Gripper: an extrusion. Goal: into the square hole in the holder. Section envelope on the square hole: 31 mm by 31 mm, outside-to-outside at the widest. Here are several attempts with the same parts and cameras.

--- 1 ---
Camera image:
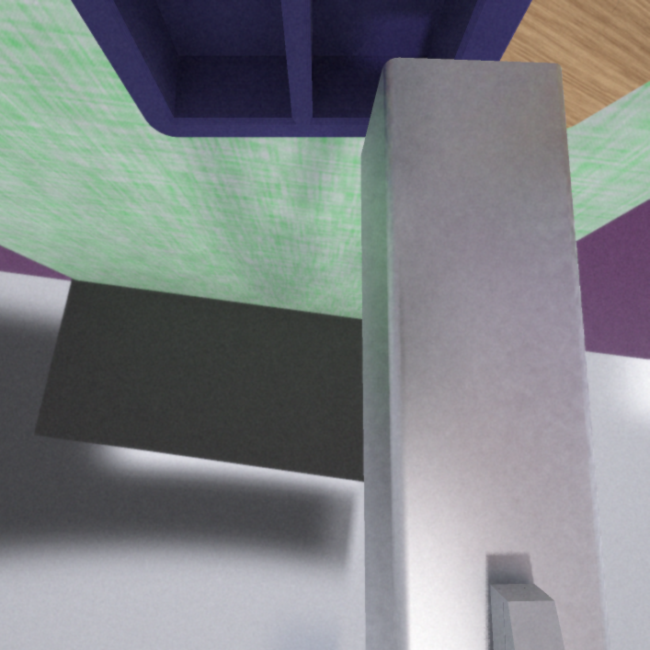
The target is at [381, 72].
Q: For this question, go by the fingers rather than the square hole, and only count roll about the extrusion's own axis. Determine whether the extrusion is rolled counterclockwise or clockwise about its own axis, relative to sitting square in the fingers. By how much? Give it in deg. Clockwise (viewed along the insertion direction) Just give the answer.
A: 0 degrees
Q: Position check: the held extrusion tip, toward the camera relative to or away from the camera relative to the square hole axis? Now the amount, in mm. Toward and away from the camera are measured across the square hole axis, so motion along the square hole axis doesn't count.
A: 3 mm toward
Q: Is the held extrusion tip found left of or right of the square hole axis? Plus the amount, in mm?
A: 12 mm right
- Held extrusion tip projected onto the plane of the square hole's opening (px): [439, 48]
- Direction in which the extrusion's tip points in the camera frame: [0.00, -0.99, 0.13]

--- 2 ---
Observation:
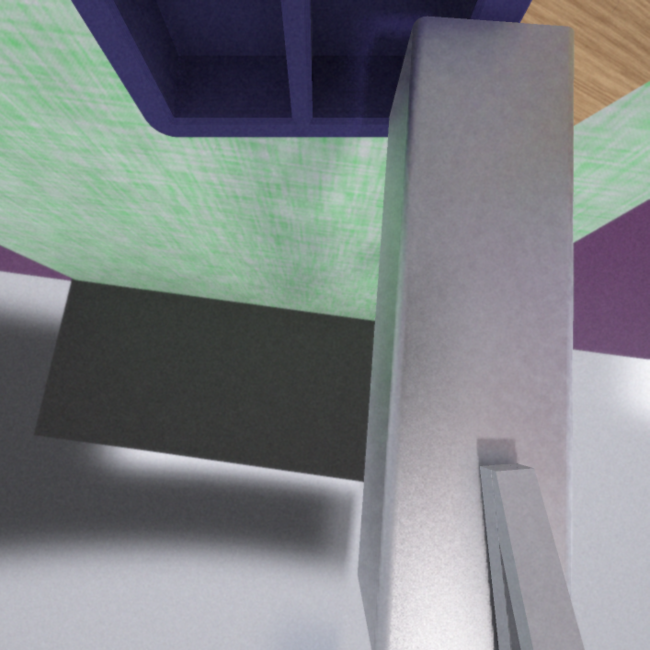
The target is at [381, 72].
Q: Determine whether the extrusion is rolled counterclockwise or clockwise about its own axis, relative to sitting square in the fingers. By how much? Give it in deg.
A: 5 degrees counterclockwise
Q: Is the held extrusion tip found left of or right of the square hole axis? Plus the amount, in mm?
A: 18 mm right
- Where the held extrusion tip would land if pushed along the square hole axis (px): [466, 72]
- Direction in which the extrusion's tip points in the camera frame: [0.09, -0.99, 0.13]

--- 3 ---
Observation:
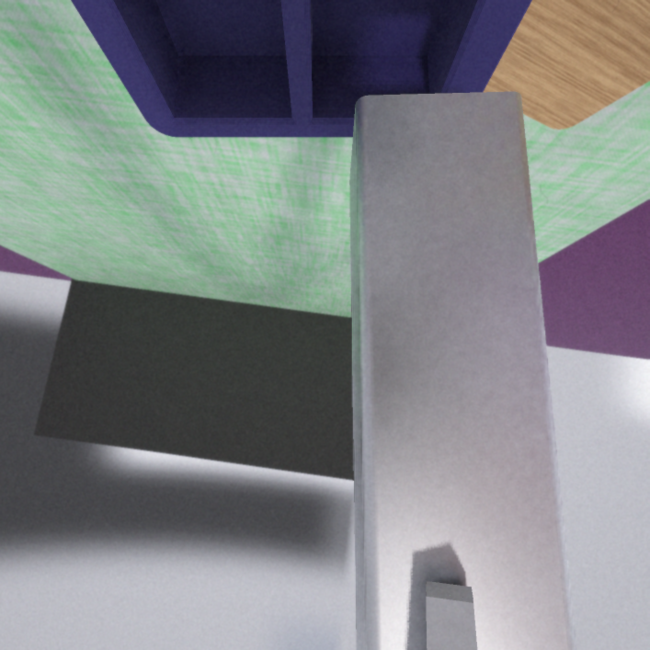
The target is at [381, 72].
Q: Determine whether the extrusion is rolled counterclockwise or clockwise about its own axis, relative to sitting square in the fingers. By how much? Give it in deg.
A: 15 degrees clockwise
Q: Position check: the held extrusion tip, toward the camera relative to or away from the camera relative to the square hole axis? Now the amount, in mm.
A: 2 mm away
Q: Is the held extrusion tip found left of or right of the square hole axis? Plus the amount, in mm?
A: 8 mm right
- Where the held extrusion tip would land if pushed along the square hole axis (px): [418, 73]
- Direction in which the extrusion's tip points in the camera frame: [0.00, -0.99, 0.17]

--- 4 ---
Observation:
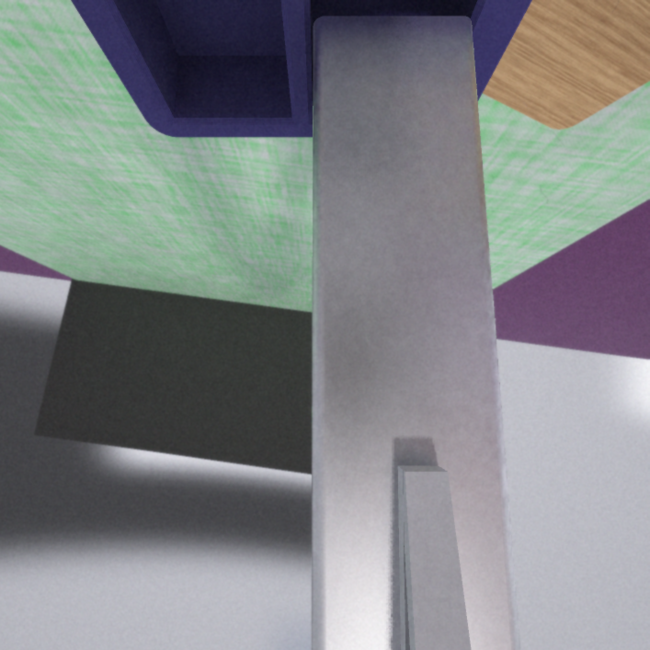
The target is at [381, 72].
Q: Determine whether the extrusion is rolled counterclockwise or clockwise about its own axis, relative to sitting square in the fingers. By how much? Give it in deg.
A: 0 degrees
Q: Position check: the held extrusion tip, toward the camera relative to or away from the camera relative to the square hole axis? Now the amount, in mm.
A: 0 mm
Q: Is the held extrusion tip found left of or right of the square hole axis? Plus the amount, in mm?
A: 0 mm
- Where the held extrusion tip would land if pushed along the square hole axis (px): [381, 72]
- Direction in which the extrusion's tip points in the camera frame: [0.00, -0.99, 0.17]

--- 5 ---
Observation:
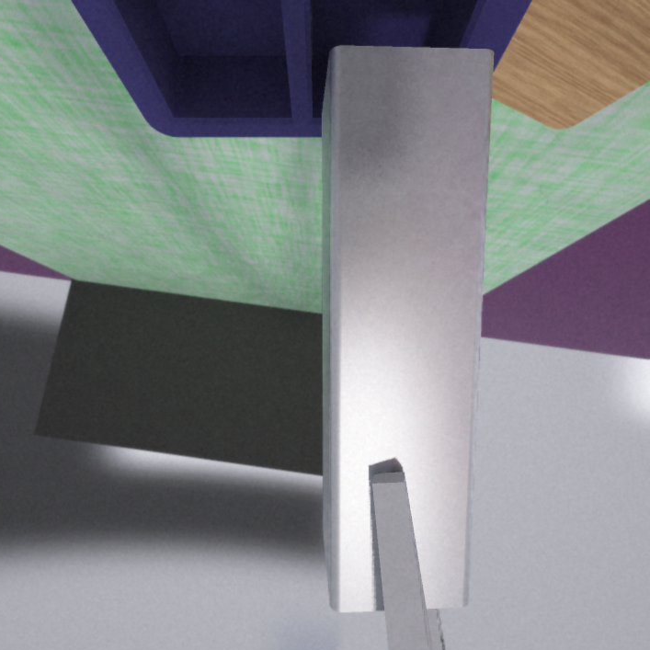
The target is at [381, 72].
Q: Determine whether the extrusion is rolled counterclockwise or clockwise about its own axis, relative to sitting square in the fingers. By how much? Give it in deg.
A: 16 degrees clockwise
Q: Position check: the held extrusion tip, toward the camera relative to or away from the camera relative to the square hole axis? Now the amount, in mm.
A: 2 mm toward
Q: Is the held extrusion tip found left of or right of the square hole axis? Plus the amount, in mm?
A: 3 mm right
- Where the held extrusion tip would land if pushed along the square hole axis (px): [394, 63]
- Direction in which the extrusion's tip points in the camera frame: [0.00, -0.99, -0.12]

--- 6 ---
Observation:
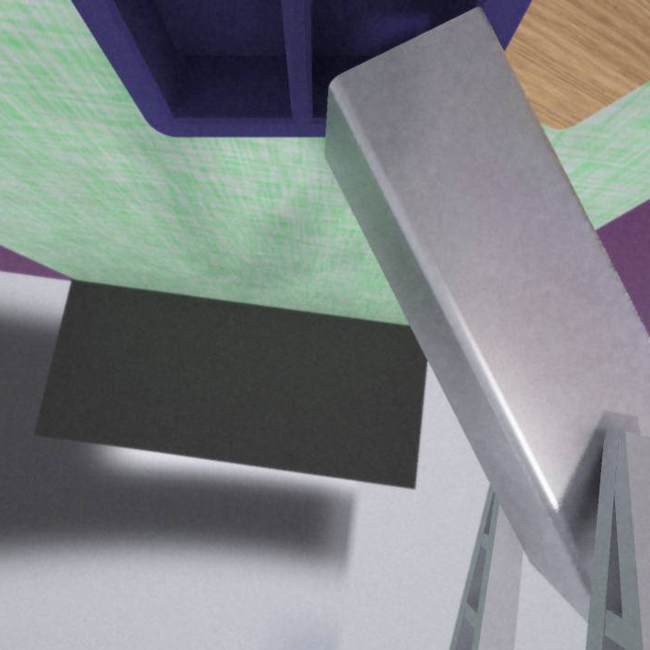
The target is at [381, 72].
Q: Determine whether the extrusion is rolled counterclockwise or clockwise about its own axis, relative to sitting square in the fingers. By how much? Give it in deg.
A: 5 degrees counterclockwise
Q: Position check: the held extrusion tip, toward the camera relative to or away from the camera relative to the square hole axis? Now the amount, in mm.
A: 4 mm toward
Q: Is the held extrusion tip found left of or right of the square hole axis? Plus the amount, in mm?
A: 2 mm right
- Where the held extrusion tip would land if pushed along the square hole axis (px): [389, 55]
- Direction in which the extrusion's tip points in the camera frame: [-0.45, -0.89, 0.00]

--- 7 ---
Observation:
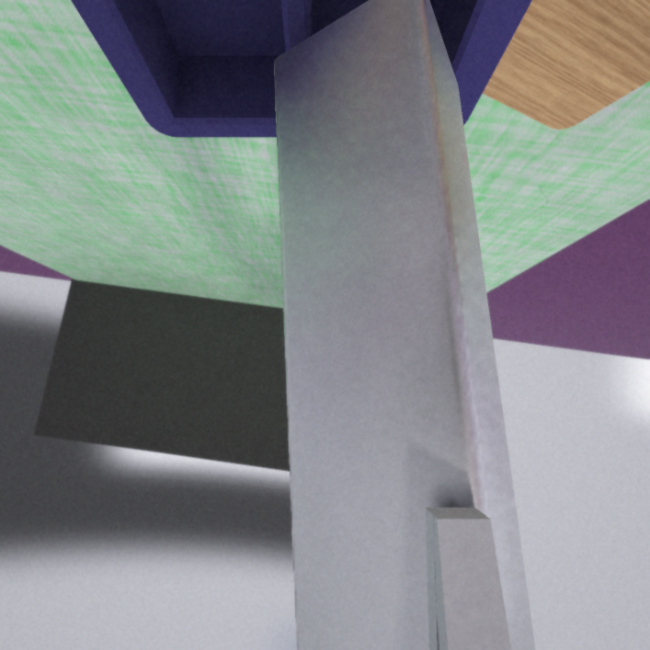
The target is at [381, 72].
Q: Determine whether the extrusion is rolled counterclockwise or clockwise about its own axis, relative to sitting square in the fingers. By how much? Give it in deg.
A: 31 degrees counterclockwise
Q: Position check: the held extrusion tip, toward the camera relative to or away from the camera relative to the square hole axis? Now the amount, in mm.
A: 5 mm toward
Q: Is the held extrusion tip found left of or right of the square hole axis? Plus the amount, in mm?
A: 2 mm left
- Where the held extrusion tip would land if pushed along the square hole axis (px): [370, 55]
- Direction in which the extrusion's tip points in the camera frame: [-0.05, -0.98, 0.18]

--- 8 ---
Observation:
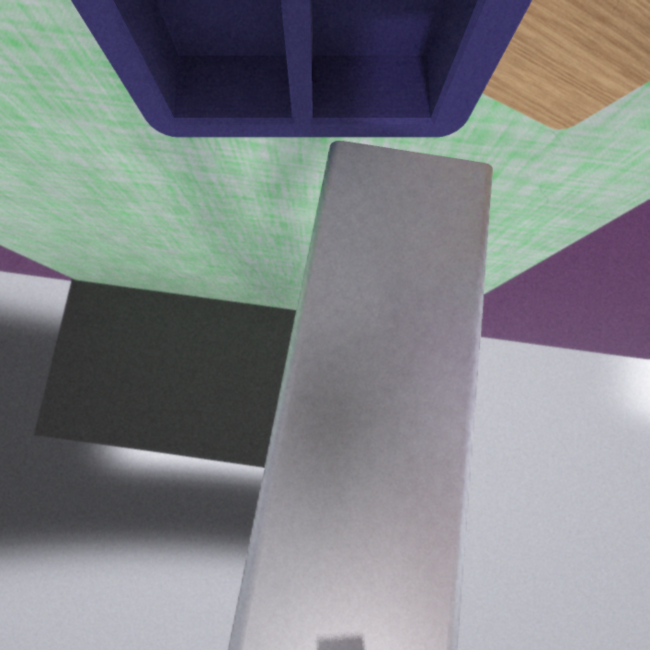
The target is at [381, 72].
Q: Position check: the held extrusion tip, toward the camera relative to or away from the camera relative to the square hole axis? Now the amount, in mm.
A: 2 mm away
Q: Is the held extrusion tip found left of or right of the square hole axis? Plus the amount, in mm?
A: 2 mm right
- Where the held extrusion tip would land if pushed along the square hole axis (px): [391, 79]
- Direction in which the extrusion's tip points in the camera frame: [0.18, -0.95, 0.25]
